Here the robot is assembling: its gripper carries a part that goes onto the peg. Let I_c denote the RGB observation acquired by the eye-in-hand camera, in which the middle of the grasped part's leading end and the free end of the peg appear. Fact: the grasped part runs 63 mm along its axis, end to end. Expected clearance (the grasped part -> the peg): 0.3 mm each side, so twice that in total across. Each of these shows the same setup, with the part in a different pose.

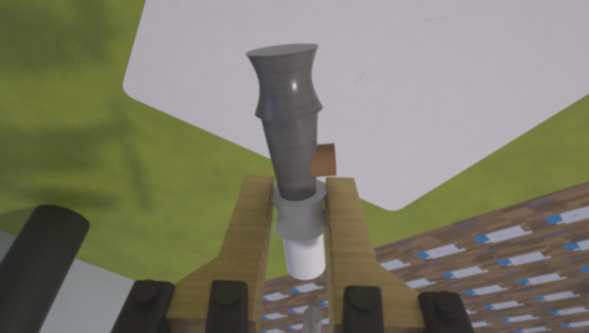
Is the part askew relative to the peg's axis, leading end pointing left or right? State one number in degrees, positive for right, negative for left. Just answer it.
+7.5
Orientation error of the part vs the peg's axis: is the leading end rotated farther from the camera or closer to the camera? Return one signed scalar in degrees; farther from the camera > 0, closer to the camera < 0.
-13.6
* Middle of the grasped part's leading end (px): (306, 266)
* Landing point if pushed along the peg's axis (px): (303, 314)
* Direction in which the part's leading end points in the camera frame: [0.10, 0.90, 0.43]

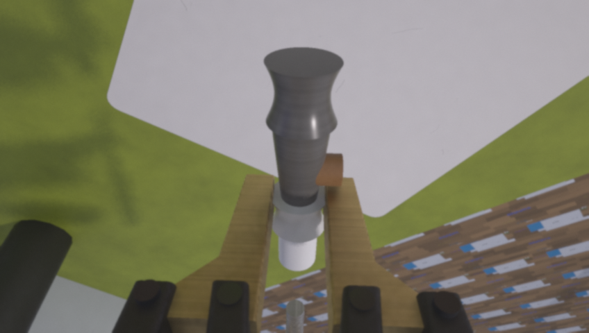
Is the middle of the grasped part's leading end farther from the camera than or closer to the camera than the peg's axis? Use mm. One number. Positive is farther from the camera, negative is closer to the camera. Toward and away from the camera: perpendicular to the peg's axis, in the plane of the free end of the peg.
0.0
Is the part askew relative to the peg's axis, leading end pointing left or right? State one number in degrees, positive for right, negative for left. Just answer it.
0.0
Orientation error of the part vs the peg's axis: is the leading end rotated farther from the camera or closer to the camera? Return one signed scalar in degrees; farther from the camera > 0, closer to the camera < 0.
0.0
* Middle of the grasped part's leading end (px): (297, 256)
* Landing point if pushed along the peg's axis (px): (295, 307)
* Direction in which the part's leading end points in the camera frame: [-0.02, 0.79, 0.61]

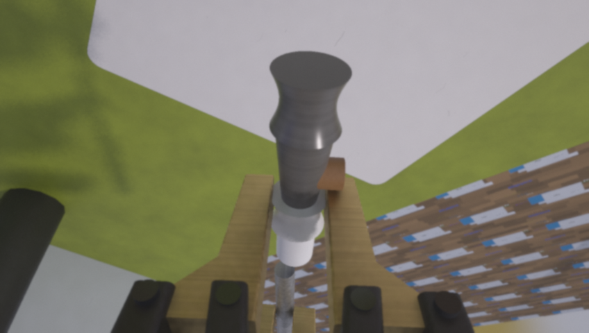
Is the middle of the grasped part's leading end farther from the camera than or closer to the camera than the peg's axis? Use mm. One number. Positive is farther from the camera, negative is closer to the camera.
+2.4
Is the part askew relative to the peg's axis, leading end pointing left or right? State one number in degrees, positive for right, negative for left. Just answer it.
-2.2
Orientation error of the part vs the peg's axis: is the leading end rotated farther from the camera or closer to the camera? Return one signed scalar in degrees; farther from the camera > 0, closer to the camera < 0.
+0.7
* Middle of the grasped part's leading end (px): (294, 251)
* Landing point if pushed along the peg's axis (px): (294, 263)
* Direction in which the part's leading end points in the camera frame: [-0.05, 0.74, 0.67]

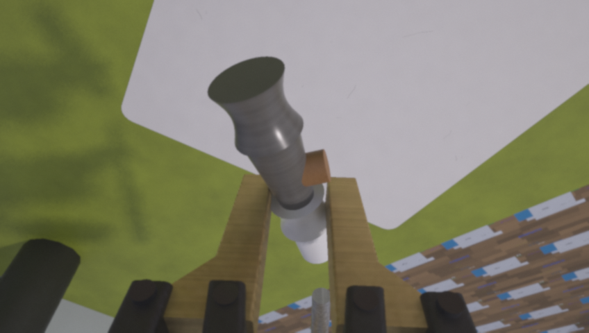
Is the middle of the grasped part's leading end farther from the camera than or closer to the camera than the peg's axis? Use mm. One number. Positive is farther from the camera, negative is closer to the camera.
+1.2
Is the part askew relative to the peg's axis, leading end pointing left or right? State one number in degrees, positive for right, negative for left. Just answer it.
+14.7
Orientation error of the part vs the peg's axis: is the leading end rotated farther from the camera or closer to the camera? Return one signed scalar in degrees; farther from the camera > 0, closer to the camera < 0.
+12.3
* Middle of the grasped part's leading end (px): (318, 248)
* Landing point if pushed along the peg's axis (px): (316, 292)
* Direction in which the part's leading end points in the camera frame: [0.28, 0.69, 0.67]

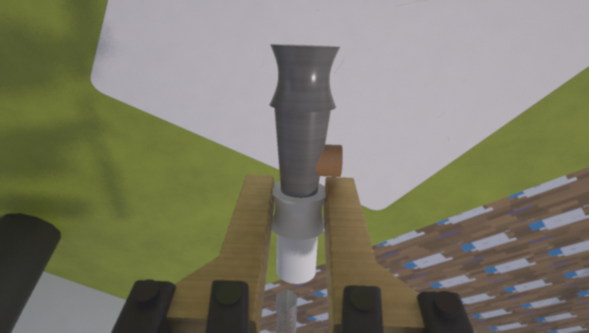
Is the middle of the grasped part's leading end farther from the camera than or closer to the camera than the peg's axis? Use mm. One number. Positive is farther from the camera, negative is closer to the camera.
+0.8
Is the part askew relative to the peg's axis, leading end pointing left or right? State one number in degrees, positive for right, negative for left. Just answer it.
-0.8
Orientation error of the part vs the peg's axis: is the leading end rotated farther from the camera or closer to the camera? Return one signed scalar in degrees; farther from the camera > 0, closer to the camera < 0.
-17.7
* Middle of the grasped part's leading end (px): (295, 271)
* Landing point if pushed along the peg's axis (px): (295, 297)
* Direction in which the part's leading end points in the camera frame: [-0.03, 0.94, 0.34]
